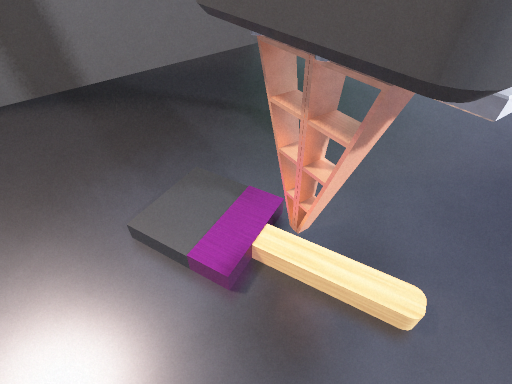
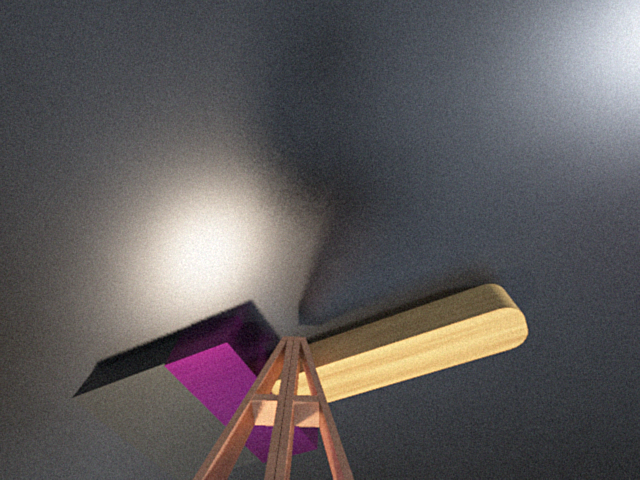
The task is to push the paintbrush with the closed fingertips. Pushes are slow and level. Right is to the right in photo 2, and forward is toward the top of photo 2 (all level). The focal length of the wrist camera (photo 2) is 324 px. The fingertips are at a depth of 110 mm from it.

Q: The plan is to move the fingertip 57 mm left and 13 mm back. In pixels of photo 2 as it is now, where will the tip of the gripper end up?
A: [138, 368]

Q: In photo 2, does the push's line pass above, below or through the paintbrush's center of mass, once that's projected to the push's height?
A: Above it

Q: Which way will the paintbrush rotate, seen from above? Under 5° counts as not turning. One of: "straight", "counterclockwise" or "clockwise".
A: counterclockwise
